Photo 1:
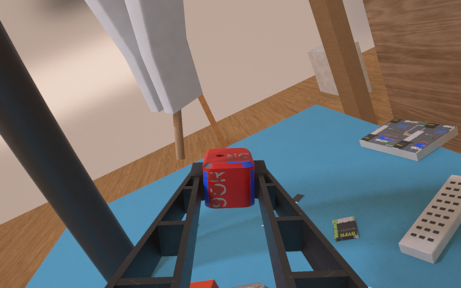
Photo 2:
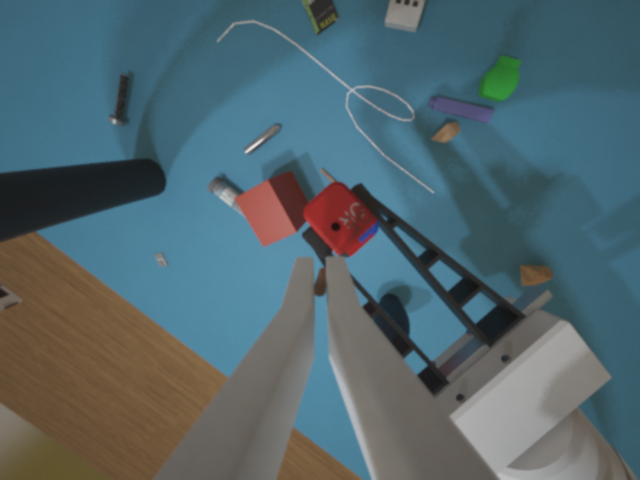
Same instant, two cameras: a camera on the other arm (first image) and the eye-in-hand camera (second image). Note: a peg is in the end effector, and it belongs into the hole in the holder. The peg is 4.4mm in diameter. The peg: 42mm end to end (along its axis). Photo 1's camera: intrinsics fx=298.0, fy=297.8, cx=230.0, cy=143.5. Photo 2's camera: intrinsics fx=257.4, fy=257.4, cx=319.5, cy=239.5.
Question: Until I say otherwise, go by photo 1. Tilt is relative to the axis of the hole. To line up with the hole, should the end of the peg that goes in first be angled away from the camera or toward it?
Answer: away

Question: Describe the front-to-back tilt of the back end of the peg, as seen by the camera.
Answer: Leaning away from the camera

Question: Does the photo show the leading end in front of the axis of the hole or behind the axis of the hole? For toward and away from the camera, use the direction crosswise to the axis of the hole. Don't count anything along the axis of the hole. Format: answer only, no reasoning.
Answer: In front

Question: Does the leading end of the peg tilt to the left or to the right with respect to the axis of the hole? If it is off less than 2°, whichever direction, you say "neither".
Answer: neither

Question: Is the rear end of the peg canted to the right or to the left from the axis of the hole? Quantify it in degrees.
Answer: Left, 1°

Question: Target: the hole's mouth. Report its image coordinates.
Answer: (220, 155)

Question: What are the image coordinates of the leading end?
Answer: (180, 158)

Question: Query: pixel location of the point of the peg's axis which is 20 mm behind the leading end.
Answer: (177, 120)

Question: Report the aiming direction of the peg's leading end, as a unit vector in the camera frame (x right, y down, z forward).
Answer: [0.05, 0.98, 0.19]

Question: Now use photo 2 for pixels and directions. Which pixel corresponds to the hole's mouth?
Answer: (336, 226)

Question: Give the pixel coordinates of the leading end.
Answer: (322, 271)

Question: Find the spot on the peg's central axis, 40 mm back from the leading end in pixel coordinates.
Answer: (319, 289)

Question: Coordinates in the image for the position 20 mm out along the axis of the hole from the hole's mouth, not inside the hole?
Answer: (339, 226)

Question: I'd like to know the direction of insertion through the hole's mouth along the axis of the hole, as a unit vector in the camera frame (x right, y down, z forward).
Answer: [0.00, -0.05, 1.00]

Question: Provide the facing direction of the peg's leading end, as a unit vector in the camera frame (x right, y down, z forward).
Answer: [0.04, -0.03, 1.00]

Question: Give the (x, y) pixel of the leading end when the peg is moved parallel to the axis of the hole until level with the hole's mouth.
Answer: (322, 271)

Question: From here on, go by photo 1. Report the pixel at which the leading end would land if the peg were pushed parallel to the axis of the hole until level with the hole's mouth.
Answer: (181, 163)
